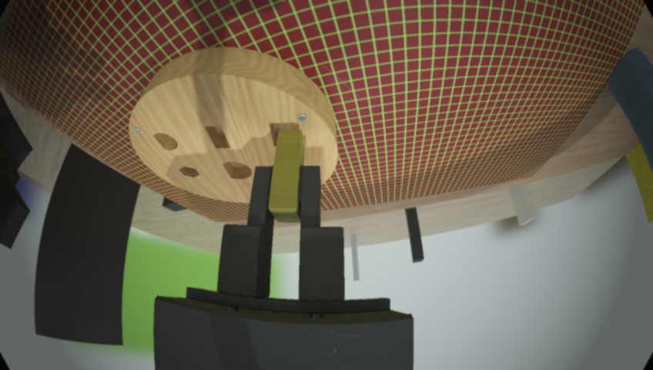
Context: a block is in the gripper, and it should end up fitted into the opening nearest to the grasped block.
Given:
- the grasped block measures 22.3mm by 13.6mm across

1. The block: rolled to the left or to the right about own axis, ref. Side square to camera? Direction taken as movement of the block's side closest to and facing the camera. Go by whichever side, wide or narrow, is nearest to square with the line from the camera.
left
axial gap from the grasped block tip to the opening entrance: 8 mm
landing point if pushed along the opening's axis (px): (293, 131)
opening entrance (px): (283, 135)
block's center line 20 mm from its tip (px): (289, 169)
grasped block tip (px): (292, 141)
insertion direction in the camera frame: [-0.04, -0.90, 0.44]
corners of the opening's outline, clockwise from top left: (268, 123), (295, 122), (296, 146), (273, 146)
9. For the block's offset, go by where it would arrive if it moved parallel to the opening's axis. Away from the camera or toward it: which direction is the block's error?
Toward the camera.
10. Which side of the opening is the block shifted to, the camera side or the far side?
The camera side, 4 mm.
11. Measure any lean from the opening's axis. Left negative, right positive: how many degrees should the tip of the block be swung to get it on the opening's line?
-2°
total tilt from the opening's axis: 2°
